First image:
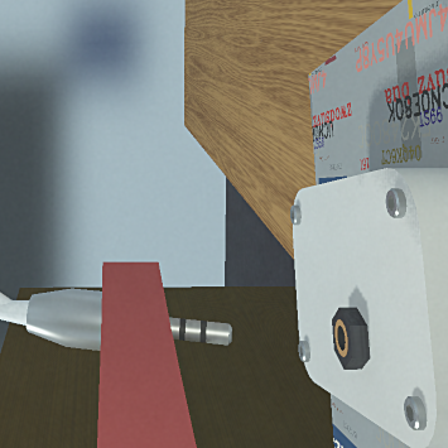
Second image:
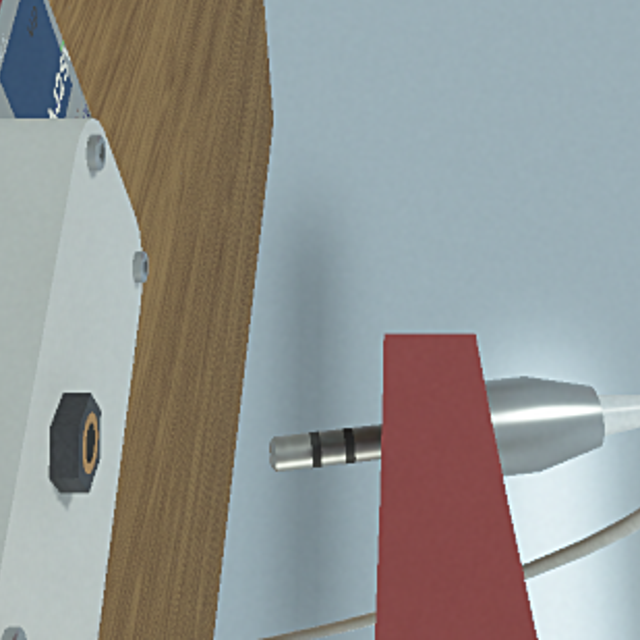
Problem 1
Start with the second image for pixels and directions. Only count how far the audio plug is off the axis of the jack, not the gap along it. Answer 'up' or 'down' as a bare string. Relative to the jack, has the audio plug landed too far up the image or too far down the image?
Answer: down

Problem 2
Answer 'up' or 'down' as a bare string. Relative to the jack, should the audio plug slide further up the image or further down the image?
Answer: up

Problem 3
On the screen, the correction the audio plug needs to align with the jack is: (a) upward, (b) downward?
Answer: (a) upward

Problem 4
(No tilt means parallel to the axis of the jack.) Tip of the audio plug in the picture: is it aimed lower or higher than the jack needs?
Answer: lower

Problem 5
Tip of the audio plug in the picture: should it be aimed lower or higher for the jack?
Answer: higher

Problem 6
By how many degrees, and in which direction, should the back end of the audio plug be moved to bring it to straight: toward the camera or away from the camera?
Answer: 7°, toward the camera
